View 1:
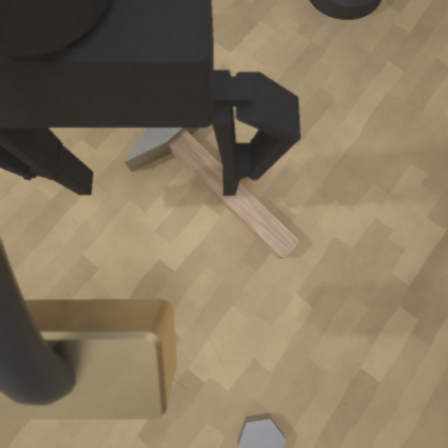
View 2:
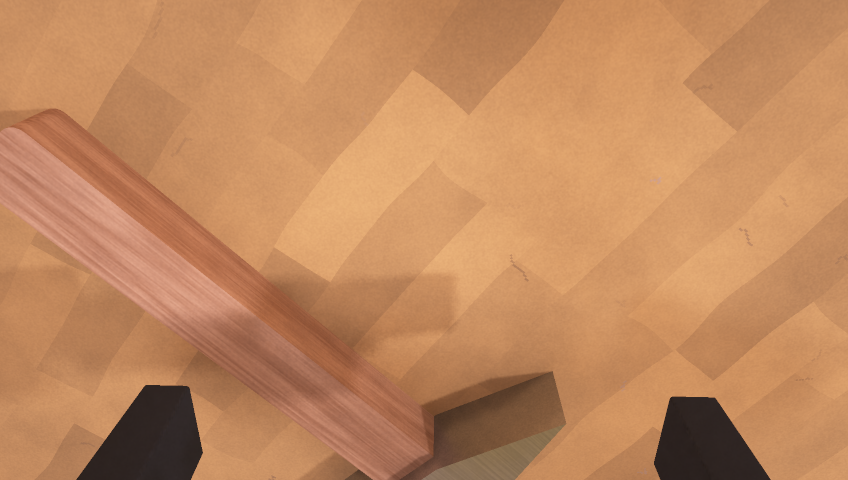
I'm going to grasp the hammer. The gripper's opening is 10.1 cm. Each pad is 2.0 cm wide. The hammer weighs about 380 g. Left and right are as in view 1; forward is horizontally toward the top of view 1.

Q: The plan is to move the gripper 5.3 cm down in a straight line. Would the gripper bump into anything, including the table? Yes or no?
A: Yes
